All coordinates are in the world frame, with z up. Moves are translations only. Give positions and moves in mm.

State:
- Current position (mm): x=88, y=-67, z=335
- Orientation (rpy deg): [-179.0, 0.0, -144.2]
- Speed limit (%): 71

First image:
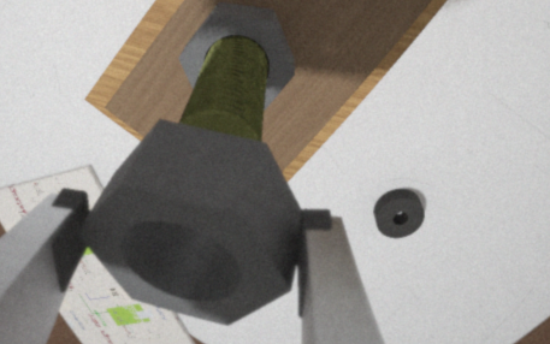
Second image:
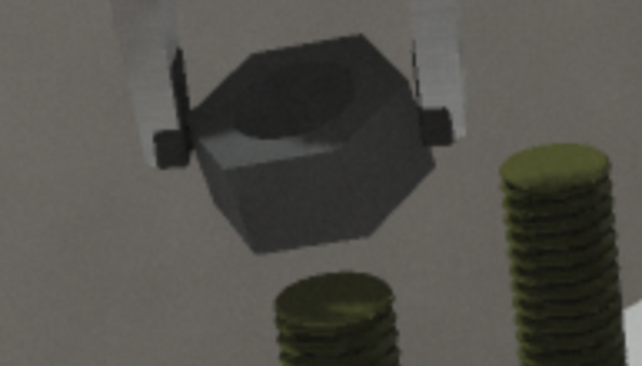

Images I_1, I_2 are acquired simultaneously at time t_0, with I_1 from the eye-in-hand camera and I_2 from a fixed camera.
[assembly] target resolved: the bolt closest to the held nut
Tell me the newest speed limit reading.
71%
